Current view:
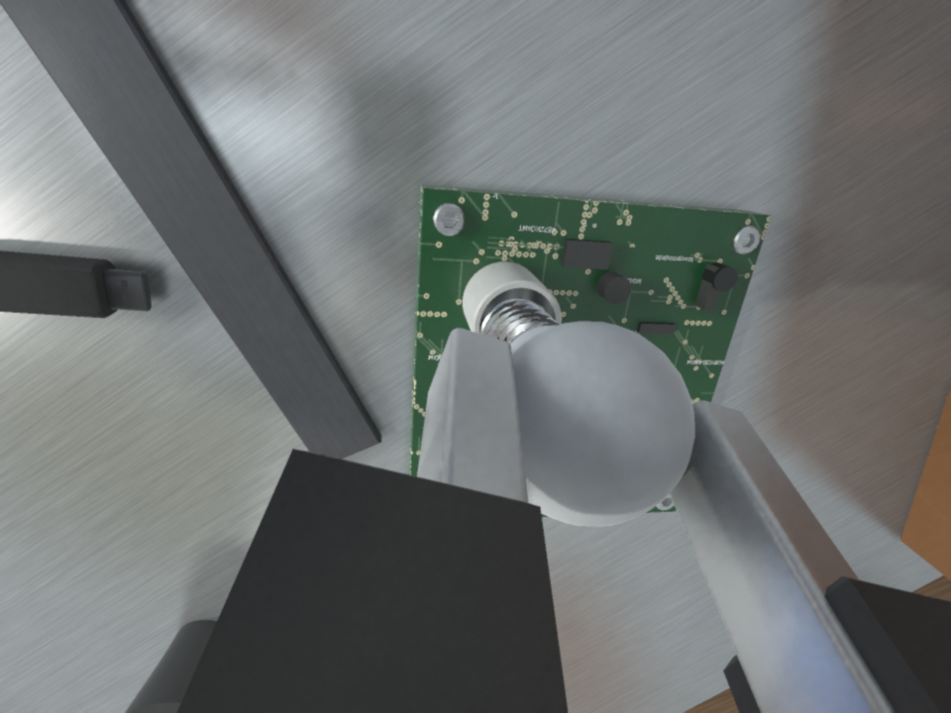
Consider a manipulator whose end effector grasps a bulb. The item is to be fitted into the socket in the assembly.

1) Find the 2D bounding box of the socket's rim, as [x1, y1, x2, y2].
[479, 287, 555, 360]
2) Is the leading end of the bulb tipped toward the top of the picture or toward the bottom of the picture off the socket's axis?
up
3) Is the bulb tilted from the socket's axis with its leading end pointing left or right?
left
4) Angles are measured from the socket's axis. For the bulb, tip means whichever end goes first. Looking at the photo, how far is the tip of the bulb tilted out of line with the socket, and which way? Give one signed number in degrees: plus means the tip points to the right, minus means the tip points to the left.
-6°
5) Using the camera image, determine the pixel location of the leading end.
(513, 331)
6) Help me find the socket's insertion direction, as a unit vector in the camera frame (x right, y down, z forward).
[-0.15, -0.41, 0.90]
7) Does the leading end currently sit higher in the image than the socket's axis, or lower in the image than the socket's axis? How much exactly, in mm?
0.5 mm lower
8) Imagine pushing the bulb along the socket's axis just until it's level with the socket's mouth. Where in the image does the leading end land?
(511, 328)
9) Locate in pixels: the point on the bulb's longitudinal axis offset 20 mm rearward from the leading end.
(555, 383)
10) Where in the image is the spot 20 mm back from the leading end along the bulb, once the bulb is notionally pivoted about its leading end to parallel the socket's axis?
(543, 379)
